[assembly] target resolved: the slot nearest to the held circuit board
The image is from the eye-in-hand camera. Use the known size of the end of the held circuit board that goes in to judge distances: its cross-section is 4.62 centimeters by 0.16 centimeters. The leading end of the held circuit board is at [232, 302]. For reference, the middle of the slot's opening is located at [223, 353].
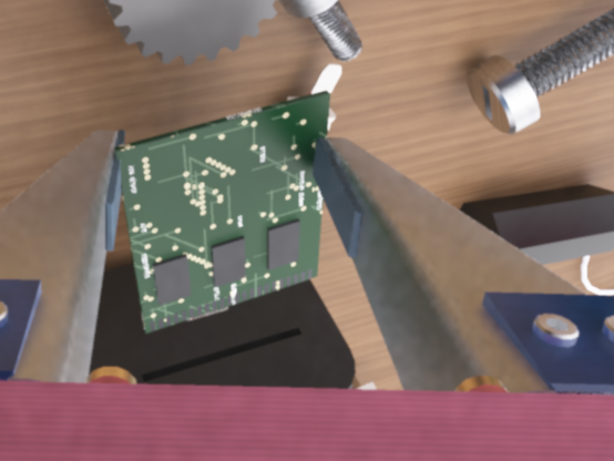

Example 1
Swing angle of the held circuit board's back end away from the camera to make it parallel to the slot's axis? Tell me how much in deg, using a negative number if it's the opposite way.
-4.0
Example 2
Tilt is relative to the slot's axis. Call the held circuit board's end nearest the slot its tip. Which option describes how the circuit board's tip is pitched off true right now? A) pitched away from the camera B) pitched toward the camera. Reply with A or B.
B
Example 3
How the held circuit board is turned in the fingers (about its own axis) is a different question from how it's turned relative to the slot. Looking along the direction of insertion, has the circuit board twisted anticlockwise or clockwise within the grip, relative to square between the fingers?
anticlockwise
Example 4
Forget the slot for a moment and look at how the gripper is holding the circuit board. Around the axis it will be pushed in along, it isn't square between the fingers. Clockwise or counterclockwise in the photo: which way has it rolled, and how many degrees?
counterclockwise, 19.1 degrees
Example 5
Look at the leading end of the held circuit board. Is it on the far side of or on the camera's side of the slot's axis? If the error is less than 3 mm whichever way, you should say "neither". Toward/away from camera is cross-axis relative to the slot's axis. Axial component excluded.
neither
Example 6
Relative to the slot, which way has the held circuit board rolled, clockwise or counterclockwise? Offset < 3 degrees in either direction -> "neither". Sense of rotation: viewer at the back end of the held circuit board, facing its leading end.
neither
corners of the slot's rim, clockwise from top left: [141, 374], [298, 327], [302, 334], [143, 382]
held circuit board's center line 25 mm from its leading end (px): [230, 232]
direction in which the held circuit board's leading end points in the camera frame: [0.08, 0.78, 0.62]
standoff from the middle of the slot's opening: 25 mm
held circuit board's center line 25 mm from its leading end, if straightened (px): [243, 239]
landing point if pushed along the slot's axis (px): [224, 354]
